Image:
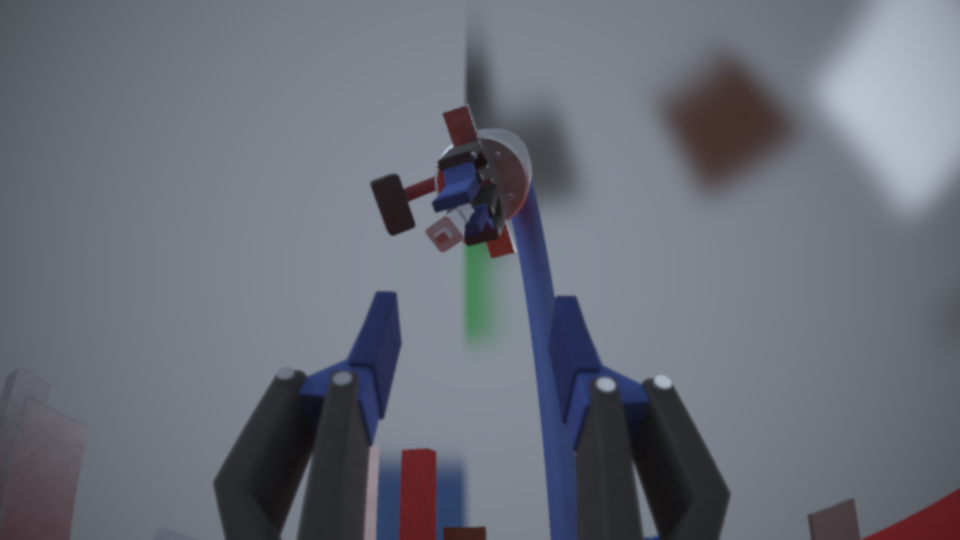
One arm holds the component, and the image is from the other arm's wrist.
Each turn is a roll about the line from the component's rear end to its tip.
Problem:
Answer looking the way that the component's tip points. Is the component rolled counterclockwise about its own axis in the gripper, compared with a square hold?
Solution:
no

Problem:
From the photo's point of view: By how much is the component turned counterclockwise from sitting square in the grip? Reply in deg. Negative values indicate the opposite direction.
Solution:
19

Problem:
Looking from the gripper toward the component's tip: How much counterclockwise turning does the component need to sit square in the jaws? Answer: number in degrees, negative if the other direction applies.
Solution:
19

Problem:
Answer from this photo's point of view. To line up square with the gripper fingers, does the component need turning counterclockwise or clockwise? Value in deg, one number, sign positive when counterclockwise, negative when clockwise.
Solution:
-19
